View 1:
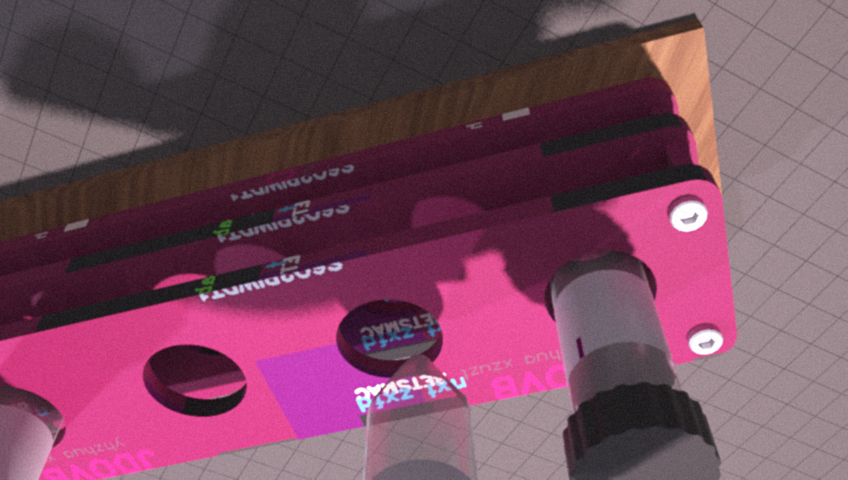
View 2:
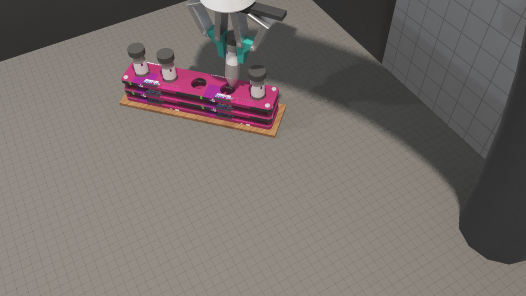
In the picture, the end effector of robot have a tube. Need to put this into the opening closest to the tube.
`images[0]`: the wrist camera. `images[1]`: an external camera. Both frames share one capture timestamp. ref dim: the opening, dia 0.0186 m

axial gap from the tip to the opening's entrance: 6.7 mm
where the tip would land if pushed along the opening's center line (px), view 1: [418, 336]
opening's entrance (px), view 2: [228, 89]
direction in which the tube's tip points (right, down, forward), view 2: [-0.09, 0.73, 0.68]
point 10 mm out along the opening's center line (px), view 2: [227, 82]
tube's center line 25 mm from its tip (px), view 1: [420, 466]
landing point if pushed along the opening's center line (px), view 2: [232, 90]
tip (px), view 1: [418, 364]
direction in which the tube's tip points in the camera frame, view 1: [-0.01, -0.45, 0.89]
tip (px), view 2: [231, 85]
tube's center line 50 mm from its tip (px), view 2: [233, 48]
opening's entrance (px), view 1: [389, 340]

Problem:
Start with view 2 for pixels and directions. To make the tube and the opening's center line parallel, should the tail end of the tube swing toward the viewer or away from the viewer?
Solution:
toward
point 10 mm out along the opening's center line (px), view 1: [387, 382]

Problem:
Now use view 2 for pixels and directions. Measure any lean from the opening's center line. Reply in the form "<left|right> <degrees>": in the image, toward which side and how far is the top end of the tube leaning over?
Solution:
right 7

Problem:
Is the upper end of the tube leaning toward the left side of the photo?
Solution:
No

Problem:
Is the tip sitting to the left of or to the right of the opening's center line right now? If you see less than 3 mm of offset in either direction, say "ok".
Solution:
right

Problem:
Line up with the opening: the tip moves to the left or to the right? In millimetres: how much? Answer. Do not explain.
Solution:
left, 4.5 mm

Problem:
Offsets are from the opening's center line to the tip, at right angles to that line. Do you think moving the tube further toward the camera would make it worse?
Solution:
Yes

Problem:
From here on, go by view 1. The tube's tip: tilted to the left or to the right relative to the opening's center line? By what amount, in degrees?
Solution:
left, 1°

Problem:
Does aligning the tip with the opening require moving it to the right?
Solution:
no

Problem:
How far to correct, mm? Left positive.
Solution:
5.0 mm

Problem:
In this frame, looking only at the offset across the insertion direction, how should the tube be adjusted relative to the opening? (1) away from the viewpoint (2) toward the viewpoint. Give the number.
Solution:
1
